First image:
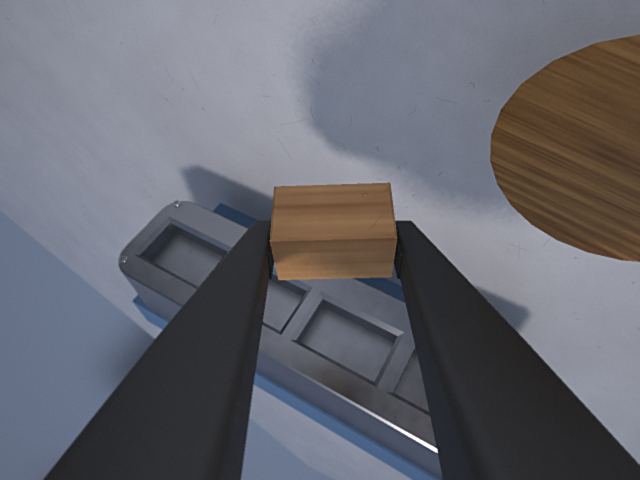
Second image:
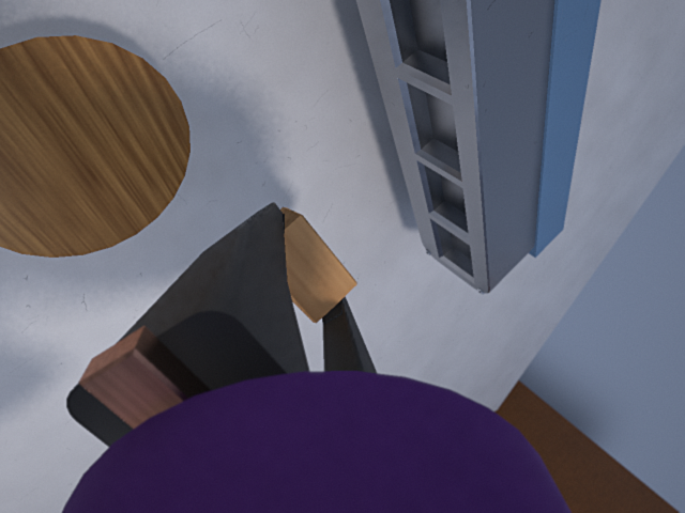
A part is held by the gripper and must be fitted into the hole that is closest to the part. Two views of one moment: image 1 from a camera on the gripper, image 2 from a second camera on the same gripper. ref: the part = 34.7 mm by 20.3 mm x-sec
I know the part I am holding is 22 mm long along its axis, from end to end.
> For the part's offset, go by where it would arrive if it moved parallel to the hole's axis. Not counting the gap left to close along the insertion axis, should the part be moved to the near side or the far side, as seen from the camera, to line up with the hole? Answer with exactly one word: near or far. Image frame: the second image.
near
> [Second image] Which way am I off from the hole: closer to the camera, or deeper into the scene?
Deeper into the scene.
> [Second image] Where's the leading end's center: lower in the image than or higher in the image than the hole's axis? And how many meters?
lower, 0.0032 m
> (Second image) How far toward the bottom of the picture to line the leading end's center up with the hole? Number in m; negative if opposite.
-0.0032
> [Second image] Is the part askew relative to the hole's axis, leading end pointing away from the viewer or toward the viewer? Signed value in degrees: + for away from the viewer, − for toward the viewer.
-1
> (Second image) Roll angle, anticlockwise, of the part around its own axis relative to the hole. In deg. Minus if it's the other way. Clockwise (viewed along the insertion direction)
30
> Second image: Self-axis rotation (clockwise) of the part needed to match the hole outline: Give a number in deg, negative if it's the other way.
30
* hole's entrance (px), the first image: (346, 336)
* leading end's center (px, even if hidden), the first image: (334, 252)
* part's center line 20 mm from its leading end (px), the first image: (332, 213)
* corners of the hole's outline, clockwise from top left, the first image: (322, 296), (398, 334), (374, 380), (295, 338)
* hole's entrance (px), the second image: (431, 132)
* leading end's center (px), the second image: (321, 244)
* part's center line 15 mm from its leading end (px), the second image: (291, 271)
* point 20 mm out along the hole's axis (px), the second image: (395, 165)
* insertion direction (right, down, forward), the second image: [0.72, -0.67, 0.18]
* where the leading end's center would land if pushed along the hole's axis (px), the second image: (433, 141)
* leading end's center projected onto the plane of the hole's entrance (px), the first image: (336, 331)
